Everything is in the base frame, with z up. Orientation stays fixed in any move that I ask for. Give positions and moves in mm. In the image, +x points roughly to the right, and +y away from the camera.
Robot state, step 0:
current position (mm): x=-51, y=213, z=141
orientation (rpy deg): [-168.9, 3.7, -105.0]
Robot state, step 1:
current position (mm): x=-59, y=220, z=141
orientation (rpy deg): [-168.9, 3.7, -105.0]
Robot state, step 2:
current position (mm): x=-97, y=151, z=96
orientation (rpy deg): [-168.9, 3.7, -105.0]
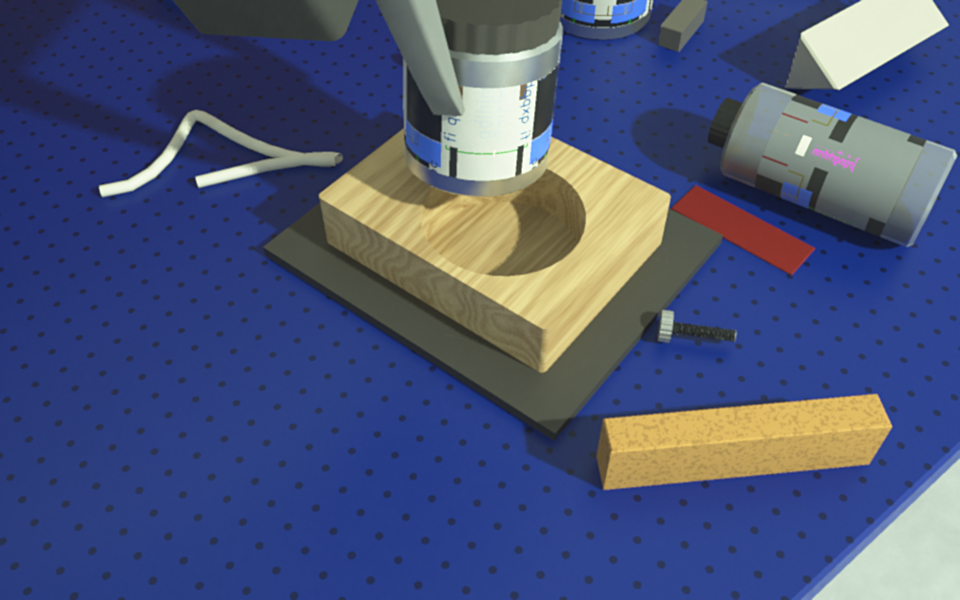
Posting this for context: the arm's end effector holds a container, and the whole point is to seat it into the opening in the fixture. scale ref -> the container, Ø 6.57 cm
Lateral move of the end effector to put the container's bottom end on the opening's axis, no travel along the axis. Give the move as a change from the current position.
x=14, y=-23, z=0
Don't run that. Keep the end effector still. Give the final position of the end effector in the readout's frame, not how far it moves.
x=-97, y=151, z=96
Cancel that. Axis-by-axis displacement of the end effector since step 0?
x=-46, y=-62, z=-45
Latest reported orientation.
[-168.9, 3.7, -105.0]
